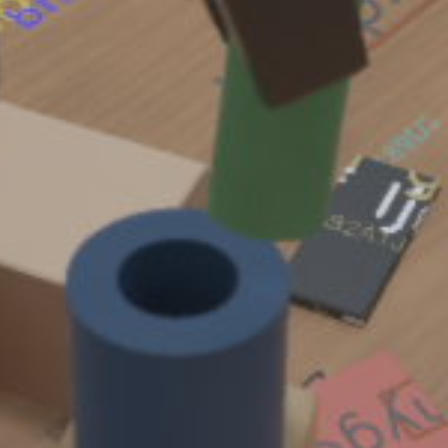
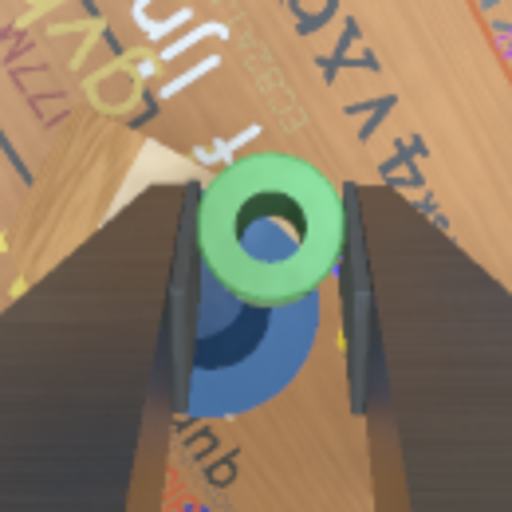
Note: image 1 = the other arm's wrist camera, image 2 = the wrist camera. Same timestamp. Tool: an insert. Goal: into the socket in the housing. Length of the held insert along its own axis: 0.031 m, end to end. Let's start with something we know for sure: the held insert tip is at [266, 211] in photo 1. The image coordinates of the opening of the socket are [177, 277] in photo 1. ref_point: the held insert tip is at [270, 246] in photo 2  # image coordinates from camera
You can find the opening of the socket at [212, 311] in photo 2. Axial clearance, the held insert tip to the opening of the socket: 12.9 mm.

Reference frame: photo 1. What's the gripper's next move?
Swing the insert's rear end 7° left and 10° toward the camera, pivoting on its tip. Shift the insert 10.7 mm left and 2.9 mm away from the camera. Then guide it straight in.
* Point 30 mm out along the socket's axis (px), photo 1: [176, 78]
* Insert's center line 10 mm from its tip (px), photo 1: [277, 136]
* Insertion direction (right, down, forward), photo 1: [-0.03, 0.81, 0.58]
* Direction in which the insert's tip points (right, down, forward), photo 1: [-0.14, 0.90, 0.42]
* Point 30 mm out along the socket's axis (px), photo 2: [241, 350]
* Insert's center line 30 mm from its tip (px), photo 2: [270, 227]
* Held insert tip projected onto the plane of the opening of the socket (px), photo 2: [255, 236]
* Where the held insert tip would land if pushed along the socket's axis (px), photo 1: [264, 293]
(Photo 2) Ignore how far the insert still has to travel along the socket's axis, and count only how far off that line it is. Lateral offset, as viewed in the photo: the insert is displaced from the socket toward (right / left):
Right
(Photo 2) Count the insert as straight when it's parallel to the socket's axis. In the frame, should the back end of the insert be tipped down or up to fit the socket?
down
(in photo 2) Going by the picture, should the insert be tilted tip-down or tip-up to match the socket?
tip-up
